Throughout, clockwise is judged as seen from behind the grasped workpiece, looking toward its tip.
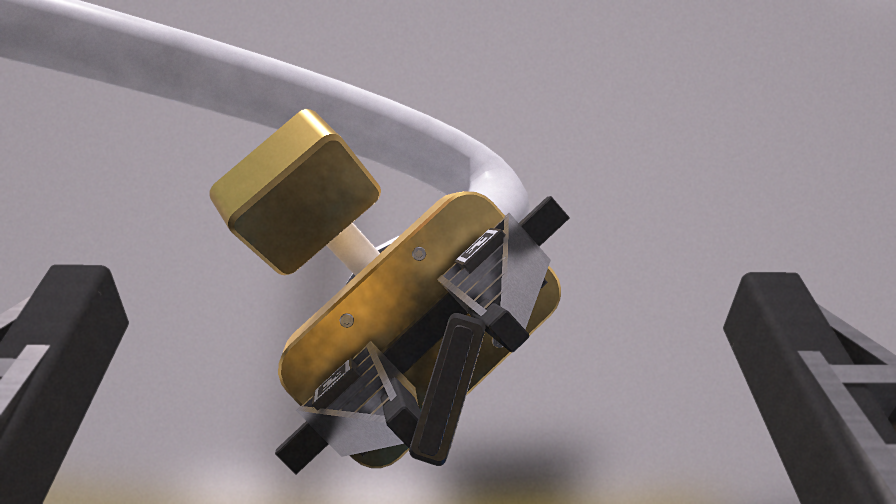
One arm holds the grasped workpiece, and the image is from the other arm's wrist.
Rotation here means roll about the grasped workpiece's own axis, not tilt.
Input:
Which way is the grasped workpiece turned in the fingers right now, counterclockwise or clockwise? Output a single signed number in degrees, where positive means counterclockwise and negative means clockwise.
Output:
-30

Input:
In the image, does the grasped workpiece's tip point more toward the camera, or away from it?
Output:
Toward
